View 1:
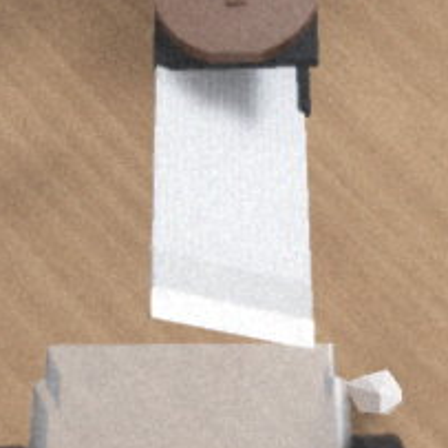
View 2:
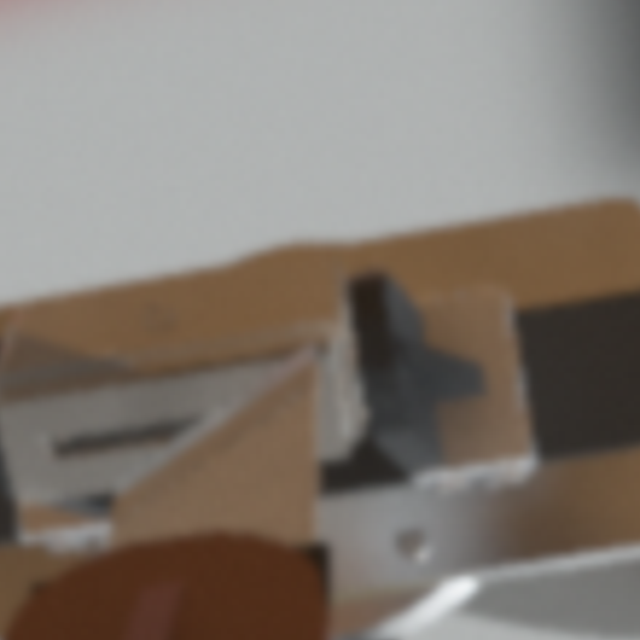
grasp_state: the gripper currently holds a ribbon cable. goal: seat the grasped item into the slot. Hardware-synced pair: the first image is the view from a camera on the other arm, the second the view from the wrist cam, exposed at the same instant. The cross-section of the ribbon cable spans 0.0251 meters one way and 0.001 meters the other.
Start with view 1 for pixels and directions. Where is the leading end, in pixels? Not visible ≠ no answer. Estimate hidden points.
[234, 334]

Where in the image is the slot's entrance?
[190, 361]

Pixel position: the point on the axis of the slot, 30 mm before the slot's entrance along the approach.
[192, 163]

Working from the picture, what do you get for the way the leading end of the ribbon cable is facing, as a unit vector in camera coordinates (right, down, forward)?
[-0.02, 0.96, -0.30]

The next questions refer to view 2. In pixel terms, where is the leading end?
[217, 415]

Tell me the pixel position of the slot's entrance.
[170, 431]

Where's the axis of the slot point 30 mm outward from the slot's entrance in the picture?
[145, 582]

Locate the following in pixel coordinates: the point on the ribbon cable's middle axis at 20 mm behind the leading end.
[205, 513]

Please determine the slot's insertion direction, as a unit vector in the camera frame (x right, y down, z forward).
[0.07, -0.44, 0.90]

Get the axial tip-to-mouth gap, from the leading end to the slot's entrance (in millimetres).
5.3 mm

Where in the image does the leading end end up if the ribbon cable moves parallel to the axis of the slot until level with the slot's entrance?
[219, 392]

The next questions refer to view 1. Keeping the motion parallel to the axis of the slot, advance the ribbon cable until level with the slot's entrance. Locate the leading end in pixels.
[235, 370]

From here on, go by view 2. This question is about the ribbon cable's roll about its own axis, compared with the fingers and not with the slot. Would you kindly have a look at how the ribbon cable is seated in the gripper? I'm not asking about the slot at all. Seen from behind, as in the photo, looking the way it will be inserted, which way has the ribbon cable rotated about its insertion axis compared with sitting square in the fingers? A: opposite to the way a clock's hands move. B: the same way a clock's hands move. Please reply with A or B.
A

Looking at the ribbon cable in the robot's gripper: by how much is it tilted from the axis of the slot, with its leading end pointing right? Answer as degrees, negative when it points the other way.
0

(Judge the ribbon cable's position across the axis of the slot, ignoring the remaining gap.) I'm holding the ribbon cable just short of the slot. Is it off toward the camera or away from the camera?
It's off toward the camera.

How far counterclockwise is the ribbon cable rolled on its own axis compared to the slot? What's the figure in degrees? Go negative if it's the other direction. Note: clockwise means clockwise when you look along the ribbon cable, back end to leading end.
28

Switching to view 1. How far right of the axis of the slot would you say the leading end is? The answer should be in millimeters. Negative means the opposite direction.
6.0

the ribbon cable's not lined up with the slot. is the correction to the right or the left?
to the left
